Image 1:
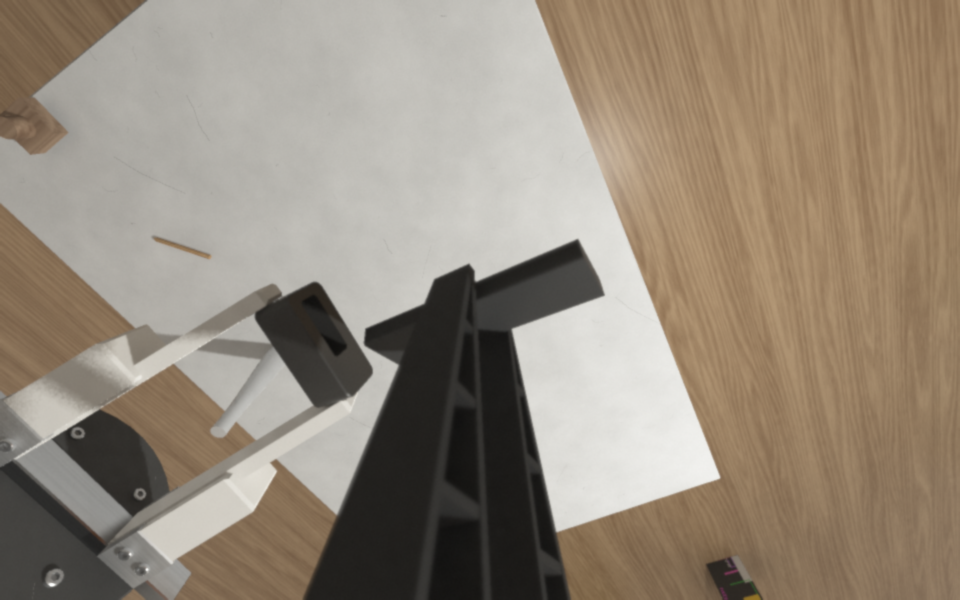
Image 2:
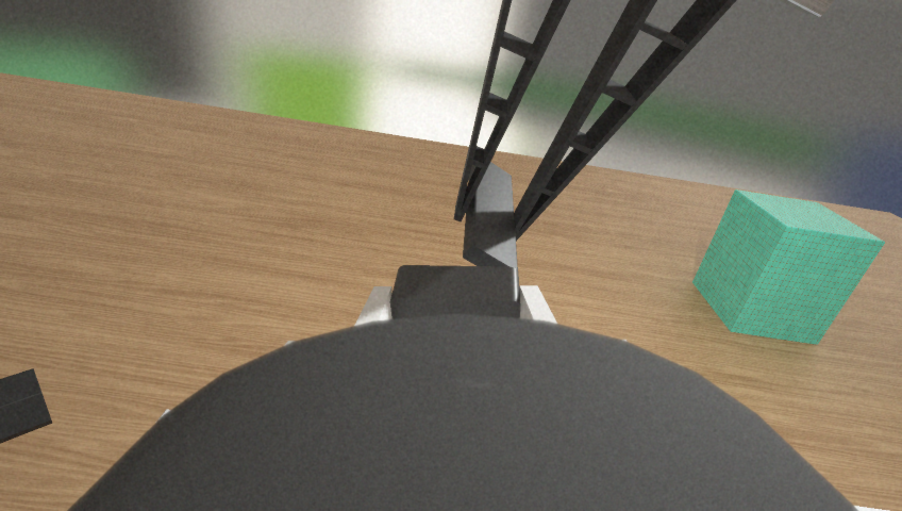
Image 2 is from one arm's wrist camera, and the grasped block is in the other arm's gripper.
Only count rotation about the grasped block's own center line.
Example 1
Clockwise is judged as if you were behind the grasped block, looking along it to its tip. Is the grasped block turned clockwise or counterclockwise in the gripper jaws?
Counterclockwise
